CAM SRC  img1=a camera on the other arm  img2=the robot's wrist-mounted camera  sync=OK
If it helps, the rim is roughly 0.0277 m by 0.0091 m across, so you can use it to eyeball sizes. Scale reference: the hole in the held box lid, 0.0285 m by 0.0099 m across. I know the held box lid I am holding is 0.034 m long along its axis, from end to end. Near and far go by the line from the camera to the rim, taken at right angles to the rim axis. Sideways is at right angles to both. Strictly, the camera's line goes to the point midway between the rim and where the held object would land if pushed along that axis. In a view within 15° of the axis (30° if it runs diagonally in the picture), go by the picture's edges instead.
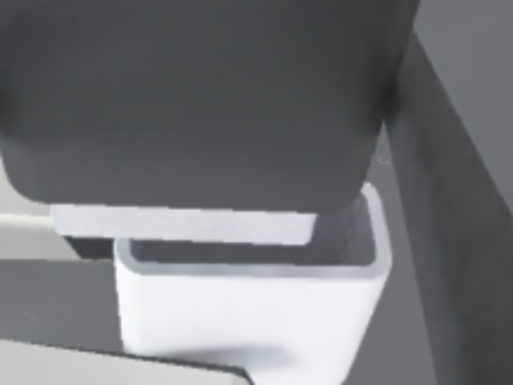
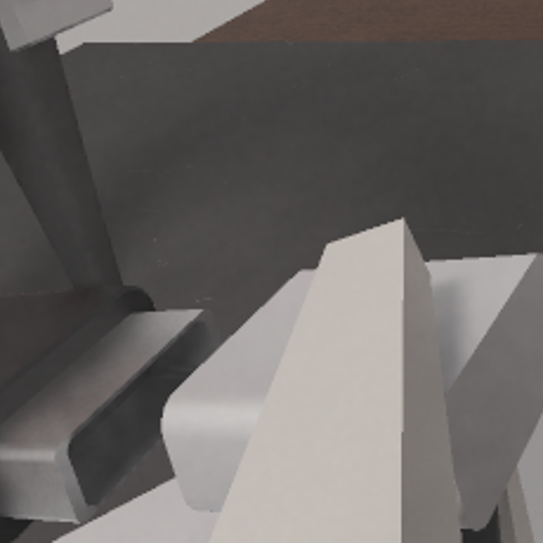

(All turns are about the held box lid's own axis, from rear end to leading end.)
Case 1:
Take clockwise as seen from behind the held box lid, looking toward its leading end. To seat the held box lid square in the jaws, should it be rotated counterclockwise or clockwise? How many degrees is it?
counterclockwise, 13°
